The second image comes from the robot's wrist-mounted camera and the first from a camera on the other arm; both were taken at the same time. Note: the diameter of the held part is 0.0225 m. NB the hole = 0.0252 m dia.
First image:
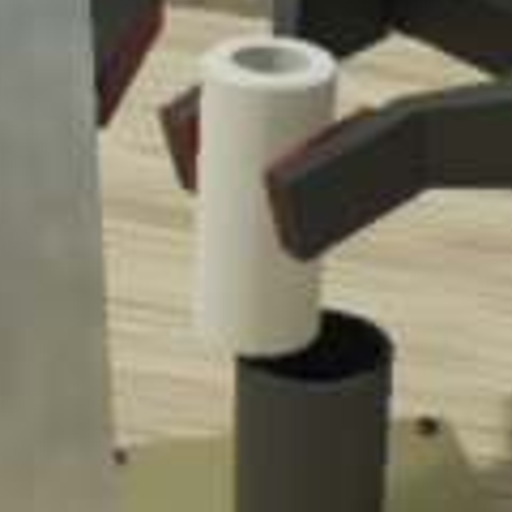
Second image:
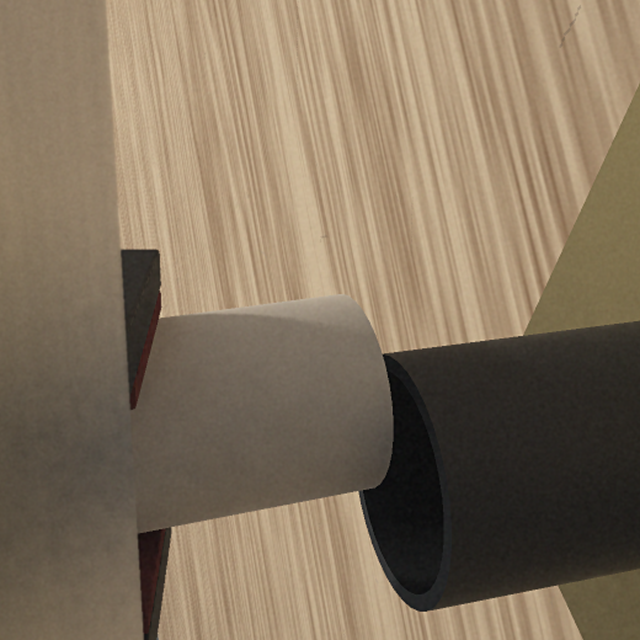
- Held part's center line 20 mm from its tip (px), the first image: (261, 222)
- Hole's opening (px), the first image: (314, 346)

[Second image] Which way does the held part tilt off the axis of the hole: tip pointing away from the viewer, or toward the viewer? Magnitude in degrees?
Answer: Away, 2°

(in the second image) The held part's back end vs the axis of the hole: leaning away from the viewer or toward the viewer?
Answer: Toward
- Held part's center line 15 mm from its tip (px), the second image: (227, 411)
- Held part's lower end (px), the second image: (352, 390)
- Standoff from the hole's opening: 3.0 mm

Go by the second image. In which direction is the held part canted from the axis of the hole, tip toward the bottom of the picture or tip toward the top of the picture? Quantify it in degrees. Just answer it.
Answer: Up, 1°
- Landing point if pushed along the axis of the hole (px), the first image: (255, 338)
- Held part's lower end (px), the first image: (255, 324)
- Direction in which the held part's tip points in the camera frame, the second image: [0.95, -0.12, 0.29]
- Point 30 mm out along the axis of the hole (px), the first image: (320, 193)
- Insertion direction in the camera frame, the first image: [-0.05, 0.85, 0.52]
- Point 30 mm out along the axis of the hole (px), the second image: (131, 523)
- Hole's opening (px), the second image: (396, 480)

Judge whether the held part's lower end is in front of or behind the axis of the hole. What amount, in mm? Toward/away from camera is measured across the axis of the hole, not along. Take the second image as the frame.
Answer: Behind, 1.5 mm

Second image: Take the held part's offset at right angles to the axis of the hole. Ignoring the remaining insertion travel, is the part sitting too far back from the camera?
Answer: Yes.
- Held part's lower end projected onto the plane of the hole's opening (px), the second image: (376, 387)
